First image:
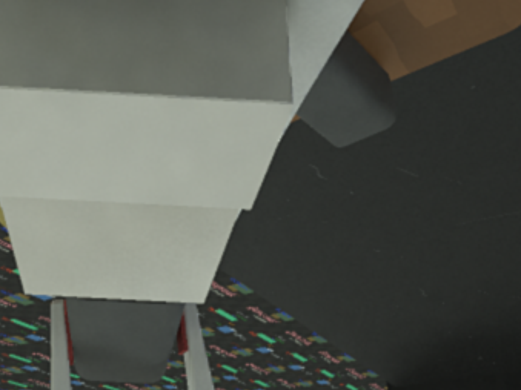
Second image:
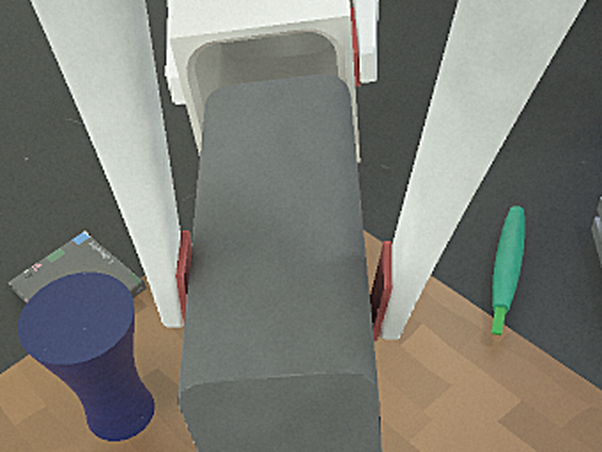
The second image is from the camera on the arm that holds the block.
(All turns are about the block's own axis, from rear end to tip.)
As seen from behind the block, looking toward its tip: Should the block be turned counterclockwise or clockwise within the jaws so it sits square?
clockwise
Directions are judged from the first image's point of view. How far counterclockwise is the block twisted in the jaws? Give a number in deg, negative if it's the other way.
-9
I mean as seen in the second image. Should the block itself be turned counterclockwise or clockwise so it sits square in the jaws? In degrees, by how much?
clockwise, 9 degrees
